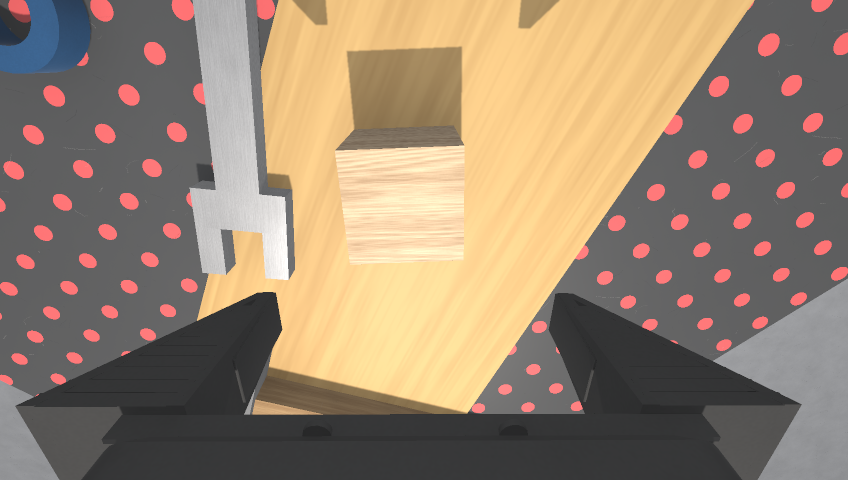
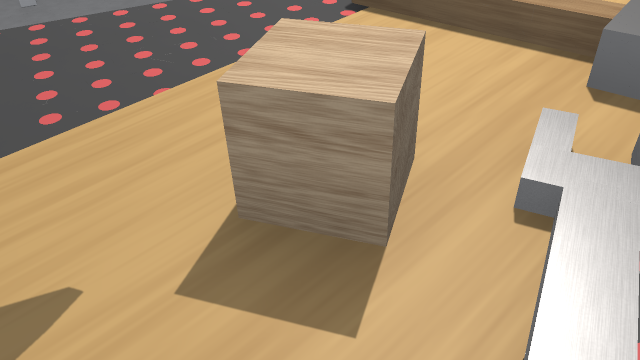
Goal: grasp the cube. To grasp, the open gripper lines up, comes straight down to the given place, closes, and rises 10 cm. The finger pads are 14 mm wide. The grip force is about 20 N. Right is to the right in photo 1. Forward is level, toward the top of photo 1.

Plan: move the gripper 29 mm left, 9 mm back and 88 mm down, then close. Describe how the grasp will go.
A finger hits the cube on the way in.
